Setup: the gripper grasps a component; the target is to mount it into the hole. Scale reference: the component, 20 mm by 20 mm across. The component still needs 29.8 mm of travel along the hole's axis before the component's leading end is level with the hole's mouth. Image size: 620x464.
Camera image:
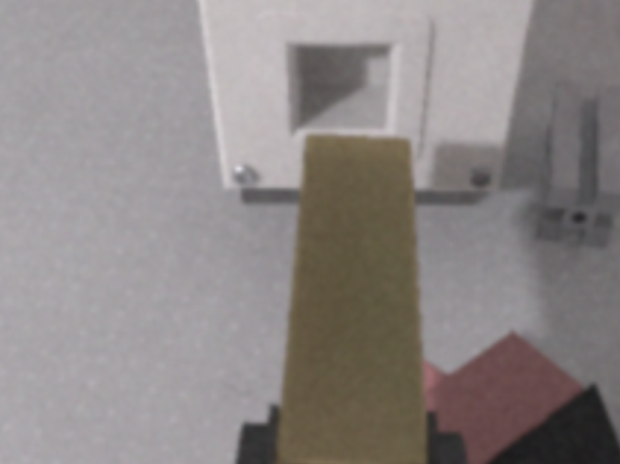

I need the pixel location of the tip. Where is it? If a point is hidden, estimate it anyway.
[355, 179]

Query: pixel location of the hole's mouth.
[342, 93]

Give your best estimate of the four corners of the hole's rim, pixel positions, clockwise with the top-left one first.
[294, 50], [392, 50], [386, 134], [297, 133]

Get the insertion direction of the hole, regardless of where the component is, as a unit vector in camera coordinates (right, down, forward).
[0.04, -0.78, 0.63]

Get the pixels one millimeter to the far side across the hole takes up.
4.1

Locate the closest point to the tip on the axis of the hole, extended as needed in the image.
[339, 179]

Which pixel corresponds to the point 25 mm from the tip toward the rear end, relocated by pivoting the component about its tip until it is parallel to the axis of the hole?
[354, 269]

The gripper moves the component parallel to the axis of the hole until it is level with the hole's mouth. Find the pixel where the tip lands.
[356, 93]

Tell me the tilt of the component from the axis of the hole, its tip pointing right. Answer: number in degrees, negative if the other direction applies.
0

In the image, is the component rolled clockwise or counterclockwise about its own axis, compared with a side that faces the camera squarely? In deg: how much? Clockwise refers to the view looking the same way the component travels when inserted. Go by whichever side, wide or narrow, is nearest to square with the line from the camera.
Clockwise, 3 degrees

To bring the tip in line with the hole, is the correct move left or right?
Left

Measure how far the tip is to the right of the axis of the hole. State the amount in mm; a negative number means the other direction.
3
